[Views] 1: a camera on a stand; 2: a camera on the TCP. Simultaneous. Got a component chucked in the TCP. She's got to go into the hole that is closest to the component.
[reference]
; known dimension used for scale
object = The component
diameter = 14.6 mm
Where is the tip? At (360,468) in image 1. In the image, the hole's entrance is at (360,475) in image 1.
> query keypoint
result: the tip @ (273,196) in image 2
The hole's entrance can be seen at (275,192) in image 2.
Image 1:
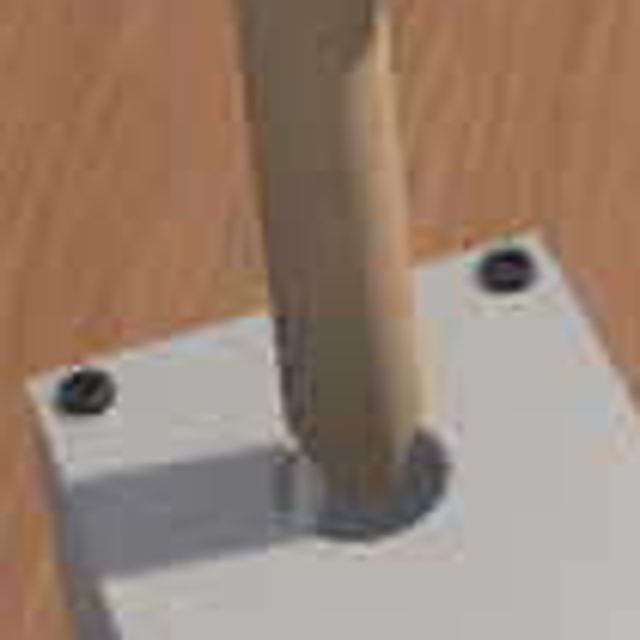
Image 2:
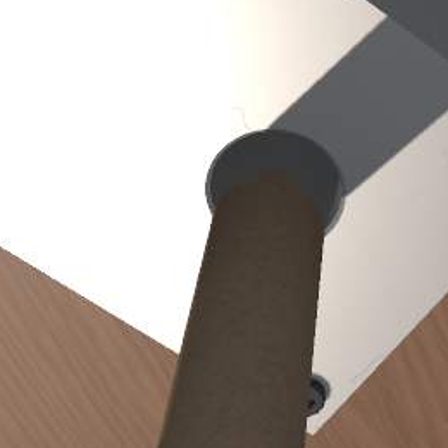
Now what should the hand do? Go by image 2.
It's lined up and straight, so push it straight in.

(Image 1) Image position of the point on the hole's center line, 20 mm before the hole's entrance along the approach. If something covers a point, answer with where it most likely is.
(345,334)

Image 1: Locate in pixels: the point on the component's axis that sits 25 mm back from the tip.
(341,291)

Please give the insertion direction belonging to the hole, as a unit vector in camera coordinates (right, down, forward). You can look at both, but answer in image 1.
[0.05, 0.86, 0.51]

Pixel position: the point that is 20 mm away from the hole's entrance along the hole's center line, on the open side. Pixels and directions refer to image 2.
(263,269)

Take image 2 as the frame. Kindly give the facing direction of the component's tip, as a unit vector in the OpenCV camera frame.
[0.00, -0.48, 0.88]

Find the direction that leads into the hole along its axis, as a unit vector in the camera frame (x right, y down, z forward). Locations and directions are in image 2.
[0.00, -0.48, 0.88]

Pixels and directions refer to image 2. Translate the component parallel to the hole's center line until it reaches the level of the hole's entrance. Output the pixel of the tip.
(274,192)

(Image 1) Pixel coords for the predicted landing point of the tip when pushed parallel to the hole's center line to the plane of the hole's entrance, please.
(361,476)
